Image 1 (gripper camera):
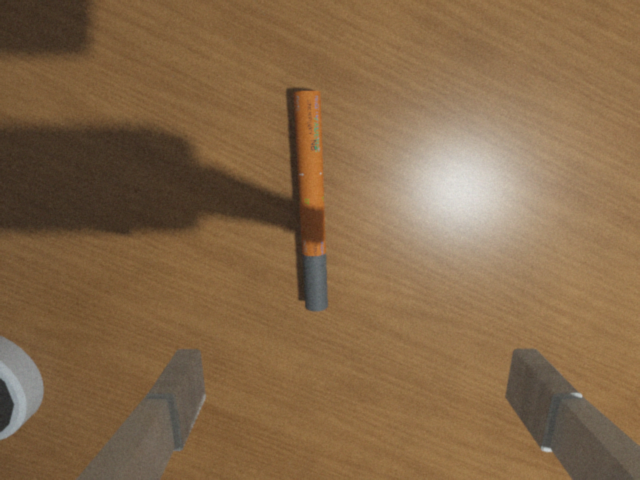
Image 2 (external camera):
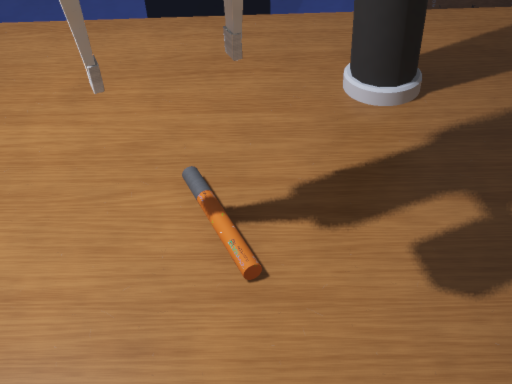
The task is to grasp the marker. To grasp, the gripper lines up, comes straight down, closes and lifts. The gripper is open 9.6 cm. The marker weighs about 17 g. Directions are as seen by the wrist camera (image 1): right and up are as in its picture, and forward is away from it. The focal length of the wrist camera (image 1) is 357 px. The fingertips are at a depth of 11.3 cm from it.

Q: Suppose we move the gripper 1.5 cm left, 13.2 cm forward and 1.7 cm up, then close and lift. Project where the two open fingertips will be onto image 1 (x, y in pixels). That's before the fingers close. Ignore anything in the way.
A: [245, 276] and [384, 276]

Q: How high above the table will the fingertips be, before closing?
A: 0.8 cm

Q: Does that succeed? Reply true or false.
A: true

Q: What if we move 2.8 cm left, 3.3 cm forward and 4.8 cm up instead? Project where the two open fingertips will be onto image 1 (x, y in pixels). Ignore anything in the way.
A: [162, 226] and [397, 225]

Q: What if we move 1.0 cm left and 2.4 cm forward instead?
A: [197, 350] and [448, 350]

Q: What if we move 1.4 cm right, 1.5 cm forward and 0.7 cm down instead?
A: [256, 378] and [525, 378]

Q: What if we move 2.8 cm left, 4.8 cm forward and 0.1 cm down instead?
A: [175, 336] and [389, 336]

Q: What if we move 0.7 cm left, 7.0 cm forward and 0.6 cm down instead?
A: [235, 334] and [422, 334]

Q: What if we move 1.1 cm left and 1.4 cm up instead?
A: [169, 330] and [473, 330]

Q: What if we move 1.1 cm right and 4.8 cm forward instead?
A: [263, 334] and [477, 333]

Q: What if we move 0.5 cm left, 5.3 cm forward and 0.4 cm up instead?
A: [230, 321] and [437, 321]
